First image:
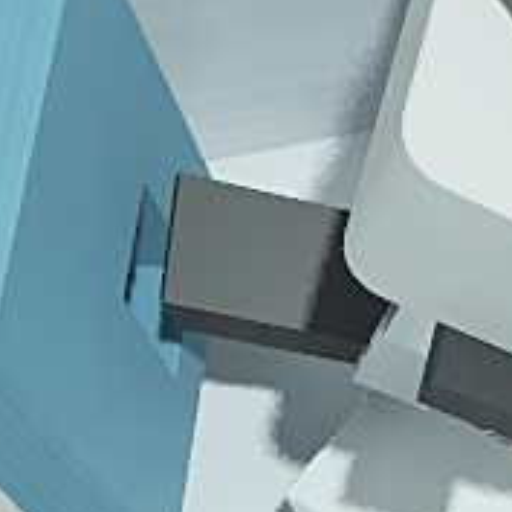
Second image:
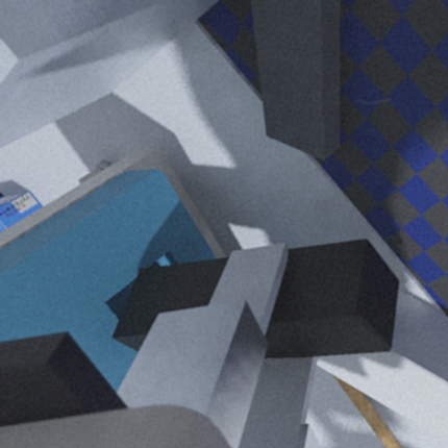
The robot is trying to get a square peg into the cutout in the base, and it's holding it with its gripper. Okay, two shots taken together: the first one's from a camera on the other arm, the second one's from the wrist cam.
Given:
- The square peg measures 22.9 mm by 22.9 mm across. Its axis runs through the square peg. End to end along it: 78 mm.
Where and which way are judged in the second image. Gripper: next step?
Swing the square peg's tail end 12° toward the bottom of the picture and 12° toward the viewer, pivoting on its tip. Twist it 21° clockwise, as seen from its tail end. Shift the square peg 0.0047 m toward the top of the picture and 0.0053 m away from the viewer. Then guide it straight in.
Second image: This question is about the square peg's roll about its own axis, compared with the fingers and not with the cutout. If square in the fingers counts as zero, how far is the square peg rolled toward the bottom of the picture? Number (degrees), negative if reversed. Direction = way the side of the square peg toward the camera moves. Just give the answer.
20
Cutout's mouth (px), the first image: [161, 281]
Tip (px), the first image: [174, 252]
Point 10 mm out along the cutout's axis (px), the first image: [213, 282]
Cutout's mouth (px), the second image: [161, 305]
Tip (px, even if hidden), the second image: [151, 319]
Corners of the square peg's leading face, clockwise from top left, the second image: [138, 272], [184, 304], [164, 364], [112, 336]
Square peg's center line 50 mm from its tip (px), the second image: [291, 304]
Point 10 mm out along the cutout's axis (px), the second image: [180, 308]
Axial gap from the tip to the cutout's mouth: 0.0049 m
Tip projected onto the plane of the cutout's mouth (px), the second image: [142, 317]
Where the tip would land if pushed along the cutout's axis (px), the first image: [148, 252]
